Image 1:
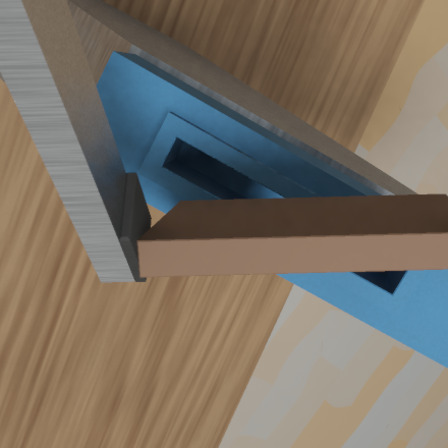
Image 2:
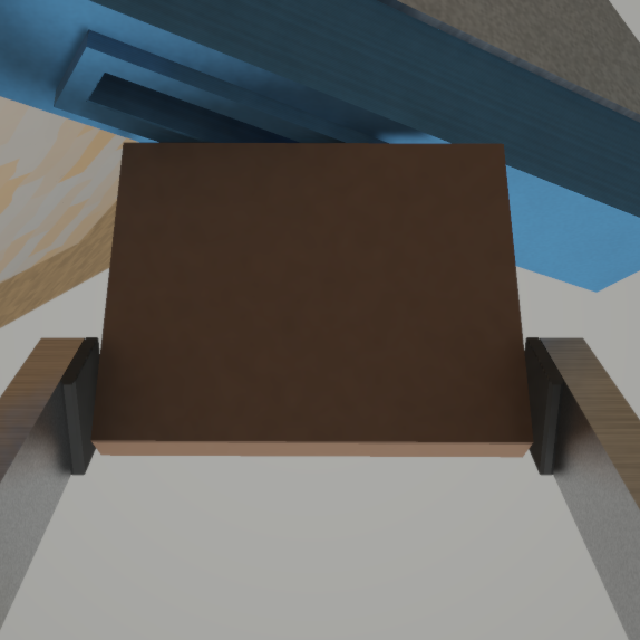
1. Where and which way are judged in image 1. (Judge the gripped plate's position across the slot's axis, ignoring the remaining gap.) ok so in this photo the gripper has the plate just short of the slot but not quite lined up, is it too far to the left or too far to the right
too far to the right

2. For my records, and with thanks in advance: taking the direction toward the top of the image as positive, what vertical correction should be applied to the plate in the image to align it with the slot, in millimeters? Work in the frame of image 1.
-2 mm

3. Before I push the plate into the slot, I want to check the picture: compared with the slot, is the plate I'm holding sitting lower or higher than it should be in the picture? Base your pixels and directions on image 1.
higher

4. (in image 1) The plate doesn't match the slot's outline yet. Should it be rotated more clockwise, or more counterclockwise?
It should be rotated more clockwise.

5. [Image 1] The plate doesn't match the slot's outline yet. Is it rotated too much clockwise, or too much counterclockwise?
It's rotated too much counterclockwise.
